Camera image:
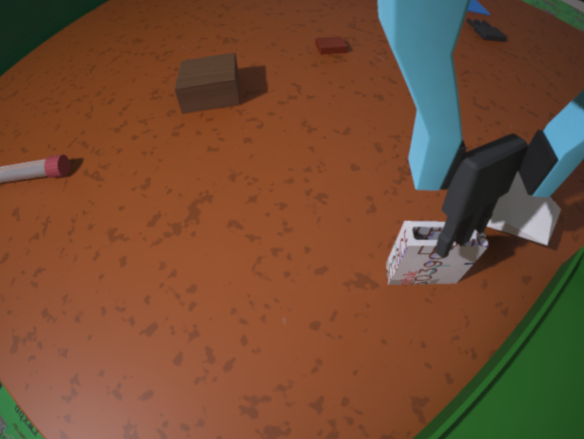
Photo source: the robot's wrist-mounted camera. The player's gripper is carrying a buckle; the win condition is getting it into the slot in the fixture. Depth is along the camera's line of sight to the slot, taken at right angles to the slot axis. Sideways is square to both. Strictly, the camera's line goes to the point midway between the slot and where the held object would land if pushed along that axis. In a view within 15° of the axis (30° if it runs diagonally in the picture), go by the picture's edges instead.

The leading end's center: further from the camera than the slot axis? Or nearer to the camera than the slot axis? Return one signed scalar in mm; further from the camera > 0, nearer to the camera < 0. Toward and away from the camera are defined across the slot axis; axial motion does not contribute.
-5.7
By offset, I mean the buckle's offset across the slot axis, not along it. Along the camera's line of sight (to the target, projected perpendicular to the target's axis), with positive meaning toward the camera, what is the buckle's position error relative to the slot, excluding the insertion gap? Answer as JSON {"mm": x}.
{"mm": 5.7}
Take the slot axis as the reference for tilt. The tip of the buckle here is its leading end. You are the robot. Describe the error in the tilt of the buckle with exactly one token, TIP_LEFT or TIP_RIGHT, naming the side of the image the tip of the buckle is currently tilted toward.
TIP_RIGHT
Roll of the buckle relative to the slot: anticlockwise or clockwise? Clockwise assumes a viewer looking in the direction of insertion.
Anticlockwise
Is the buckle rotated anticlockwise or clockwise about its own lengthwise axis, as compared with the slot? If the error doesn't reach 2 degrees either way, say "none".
Anticlockwise
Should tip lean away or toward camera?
away
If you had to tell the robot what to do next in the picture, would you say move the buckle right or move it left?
I'd say move it left.
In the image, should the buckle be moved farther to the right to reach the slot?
No
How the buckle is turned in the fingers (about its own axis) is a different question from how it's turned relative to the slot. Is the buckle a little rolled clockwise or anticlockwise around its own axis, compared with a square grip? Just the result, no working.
Anticlockwise
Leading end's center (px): (460, 240)
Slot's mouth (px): (447, 233)
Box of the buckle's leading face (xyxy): [433, 224, 484, 259]
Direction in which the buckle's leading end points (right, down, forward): [0.01, 0.66, 0.75]
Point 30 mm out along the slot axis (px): (478, 183)
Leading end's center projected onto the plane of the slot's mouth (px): (452, 251)
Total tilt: 12 degrees
